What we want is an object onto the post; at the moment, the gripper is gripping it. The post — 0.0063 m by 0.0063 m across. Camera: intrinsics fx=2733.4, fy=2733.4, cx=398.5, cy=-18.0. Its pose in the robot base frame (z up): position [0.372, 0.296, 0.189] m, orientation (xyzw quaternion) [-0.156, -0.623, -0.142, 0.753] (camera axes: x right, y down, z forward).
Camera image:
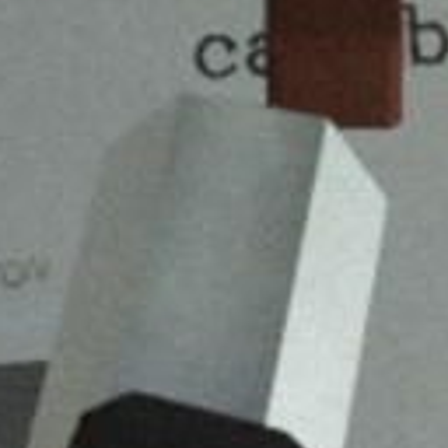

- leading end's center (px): (247, 169)
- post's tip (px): (334, 92)
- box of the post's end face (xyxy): [275, 53, 392, 130]
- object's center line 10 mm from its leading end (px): (204, 362)
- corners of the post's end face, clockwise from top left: (275, 53), (392, 53), (391, 130), (277, 130)
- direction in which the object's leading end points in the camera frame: [0.15, -0.78, 0.60]
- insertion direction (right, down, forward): [-0.02, -0.72, 0.70]
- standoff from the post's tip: 4.4 mm
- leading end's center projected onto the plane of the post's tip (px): (249, 95)

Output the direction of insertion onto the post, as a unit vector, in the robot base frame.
[-0.92, -0.36, 0.15]

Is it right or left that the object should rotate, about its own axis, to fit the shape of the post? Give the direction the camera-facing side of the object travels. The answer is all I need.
left

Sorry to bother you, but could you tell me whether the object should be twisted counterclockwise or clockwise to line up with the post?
Counterclockwise

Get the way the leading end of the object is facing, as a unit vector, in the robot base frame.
[-0.83, -0.47, 0.30]

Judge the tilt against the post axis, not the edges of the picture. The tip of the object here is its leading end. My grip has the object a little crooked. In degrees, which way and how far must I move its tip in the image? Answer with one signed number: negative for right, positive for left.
9°

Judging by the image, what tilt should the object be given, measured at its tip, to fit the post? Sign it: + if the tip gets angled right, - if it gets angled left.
-9°

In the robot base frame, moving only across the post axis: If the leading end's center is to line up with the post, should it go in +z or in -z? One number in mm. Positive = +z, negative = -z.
+3.8

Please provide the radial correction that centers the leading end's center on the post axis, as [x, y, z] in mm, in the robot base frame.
[0.7, -0.2, 3.8]

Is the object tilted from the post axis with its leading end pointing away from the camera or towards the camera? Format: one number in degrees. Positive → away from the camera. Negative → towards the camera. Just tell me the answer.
-7

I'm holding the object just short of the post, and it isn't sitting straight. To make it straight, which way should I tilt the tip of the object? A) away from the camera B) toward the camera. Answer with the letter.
A
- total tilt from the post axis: 12°
